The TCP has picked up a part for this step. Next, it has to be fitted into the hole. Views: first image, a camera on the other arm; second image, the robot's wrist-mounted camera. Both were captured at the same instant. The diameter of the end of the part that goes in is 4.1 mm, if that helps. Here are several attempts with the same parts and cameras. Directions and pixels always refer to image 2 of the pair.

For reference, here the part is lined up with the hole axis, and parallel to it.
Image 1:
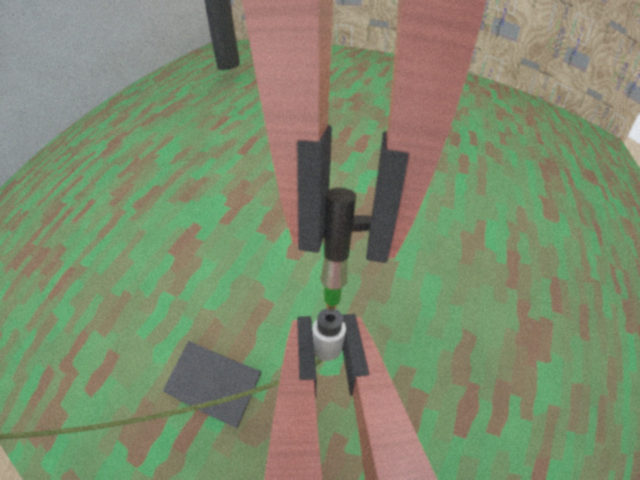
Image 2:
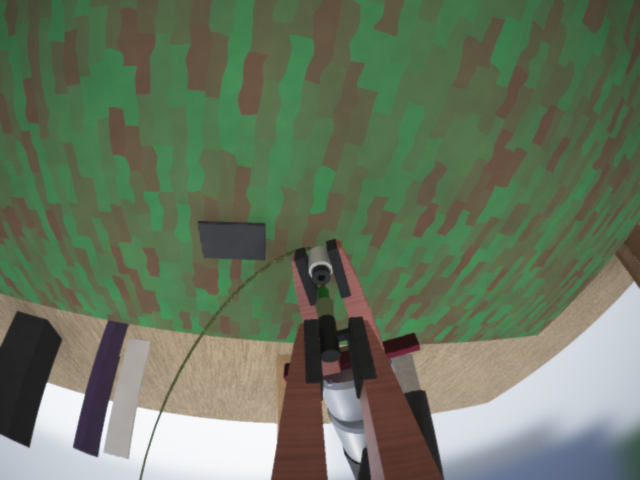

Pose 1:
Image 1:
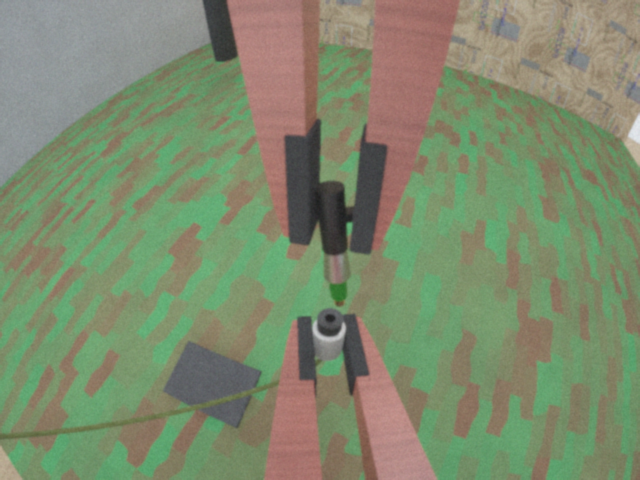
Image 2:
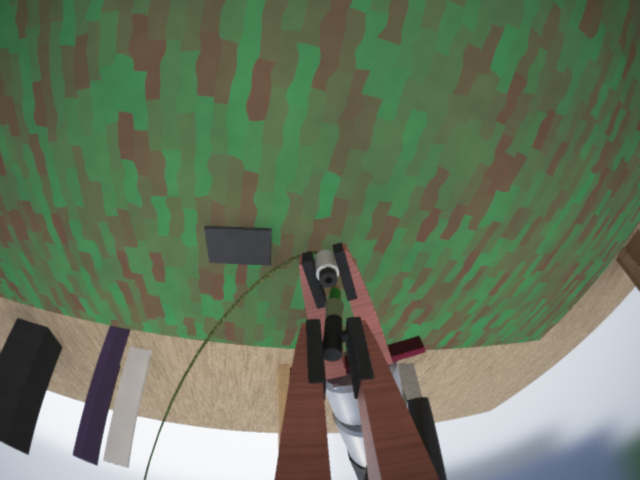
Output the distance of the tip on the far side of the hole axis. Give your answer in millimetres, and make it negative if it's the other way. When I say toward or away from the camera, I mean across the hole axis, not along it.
-0.7
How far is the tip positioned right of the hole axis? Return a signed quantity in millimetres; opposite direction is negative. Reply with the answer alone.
+3.0

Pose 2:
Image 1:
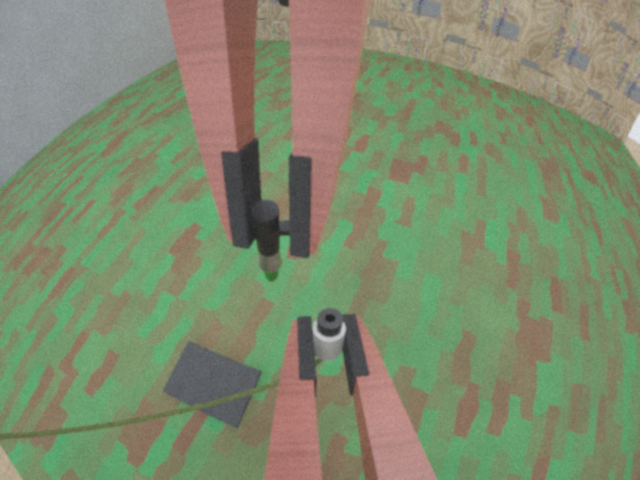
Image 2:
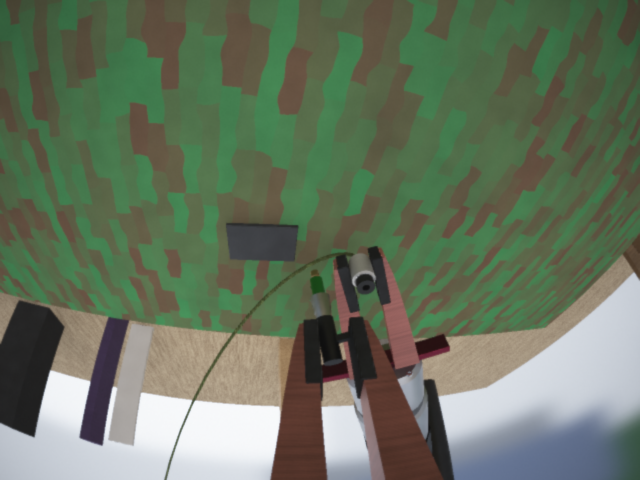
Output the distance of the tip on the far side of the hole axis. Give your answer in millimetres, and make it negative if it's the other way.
-19.5
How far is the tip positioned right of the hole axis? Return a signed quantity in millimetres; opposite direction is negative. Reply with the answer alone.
-25.4
